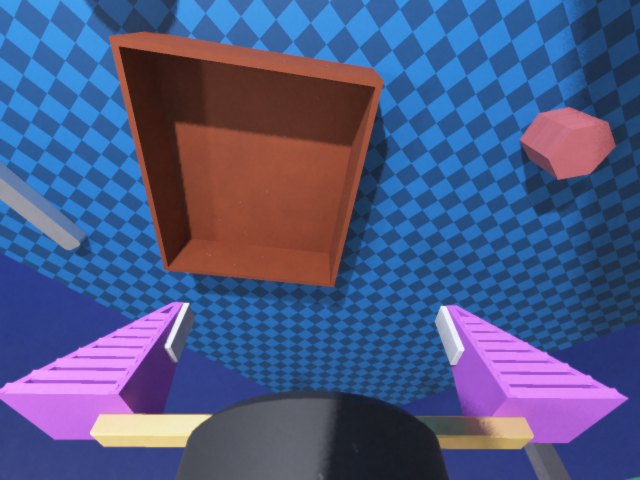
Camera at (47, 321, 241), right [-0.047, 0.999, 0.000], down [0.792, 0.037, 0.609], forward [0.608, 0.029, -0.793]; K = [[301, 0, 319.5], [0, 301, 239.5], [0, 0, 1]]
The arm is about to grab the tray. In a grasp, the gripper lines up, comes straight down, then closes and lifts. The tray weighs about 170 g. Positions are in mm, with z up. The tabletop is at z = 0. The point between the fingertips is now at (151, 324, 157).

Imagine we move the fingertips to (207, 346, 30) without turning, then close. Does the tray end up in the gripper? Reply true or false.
true

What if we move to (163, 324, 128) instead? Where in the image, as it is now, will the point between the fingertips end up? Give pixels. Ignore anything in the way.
(315, 283)

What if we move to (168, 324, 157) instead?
(314, 335)

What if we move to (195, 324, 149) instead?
(312, 352)

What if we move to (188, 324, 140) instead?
(313, 330)

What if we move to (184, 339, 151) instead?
(342, 345)

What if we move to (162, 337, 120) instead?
(339, 272)

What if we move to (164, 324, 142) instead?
(314, 304)

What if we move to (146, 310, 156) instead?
(284, 302)
